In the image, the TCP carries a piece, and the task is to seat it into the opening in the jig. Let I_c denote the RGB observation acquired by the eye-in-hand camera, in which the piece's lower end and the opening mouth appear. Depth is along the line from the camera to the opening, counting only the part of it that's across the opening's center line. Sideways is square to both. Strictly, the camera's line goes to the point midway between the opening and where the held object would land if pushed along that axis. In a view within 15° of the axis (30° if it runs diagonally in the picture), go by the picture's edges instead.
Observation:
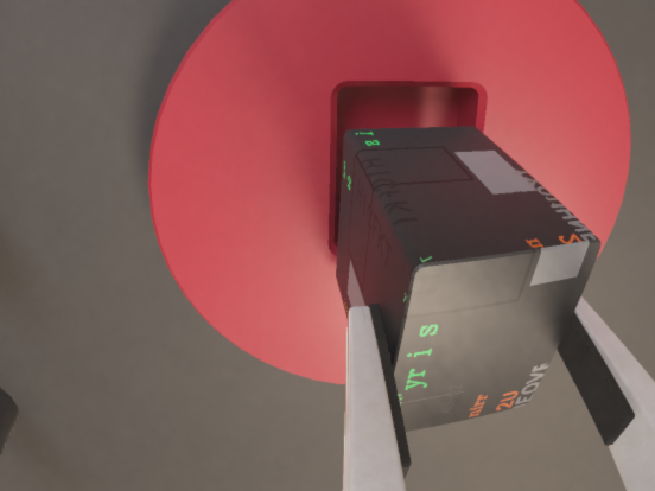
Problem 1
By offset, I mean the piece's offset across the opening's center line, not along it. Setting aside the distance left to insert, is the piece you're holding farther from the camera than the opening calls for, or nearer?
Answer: Farther
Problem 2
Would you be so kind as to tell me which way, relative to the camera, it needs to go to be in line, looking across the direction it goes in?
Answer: Toward the camera
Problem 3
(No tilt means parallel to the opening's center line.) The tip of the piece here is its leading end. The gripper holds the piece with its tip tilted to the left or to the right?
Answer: The tip is tilted to the left.
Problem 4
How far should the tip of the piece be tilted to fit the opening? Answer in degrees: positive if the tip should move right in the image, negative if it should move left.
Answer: +3.6°
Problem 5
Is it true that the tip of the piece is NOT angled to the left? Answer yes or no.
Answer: no
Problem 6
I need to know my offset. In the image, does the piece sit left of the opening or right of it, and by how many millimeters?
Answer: Left of it, 4.5 mm
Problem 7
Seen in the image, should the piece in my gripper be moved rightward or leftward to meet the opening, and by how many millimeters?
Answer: Rightward, 4.5 mm
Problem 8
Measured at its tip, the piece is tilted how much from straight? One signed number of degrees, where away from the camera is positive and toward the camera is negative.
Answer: -5.0°
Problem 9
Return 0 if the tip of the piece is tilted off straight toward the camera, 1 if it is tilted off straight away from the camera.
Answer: 0
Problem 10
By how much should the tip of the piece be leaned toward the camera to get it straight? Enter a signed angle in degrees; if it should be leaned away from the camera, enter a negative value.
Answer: -5.0°
